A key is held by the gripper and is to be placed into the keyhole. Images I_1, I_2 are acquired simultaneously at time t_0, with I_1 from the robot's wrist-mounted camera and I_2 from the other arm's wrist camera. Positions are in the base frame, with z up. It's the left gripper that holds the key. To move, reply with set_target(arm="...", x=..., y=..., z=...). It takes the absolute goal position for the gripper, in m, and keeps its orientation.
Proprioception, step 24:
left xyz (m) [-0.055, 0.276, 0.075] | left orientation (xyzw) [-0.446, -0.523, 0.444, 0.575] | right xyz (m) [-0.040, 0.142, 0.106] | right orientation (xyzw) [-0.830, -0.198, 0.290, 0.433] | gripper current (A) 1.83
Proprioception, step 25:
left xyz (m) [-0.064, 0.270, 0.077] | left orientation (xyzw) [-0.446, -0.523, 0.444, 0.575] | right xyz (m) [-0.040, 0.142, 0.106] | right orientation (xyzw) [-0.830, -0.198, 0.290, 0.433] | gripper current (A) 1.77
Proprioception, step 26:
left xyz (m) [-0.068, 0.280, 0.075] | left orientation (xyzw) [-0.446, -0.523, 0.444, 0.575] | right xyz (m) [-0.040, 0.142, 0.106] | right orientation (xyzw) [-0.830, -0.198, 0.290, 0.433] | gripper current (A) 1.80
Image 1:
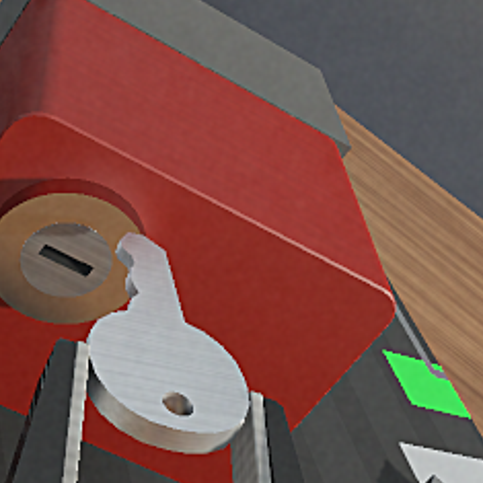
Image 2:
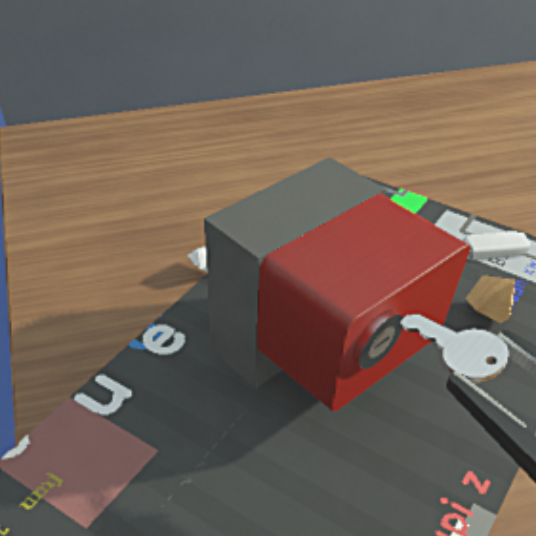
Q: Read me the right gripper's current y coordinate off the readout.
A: 0.142
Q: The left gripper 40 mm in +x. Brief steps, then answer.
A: Now at [-0.068, 0.280, 0.075]
Move by [0.040, 0.000, 0.000]
x: -0.068 + 0.040 = -0.028
y: 0.280 + 0.000 = 0.280
z: 0.075 + 0.000 = 0.075
Answer: set_target(arm="left", x=-0.028, y=0.280, z=0.075)
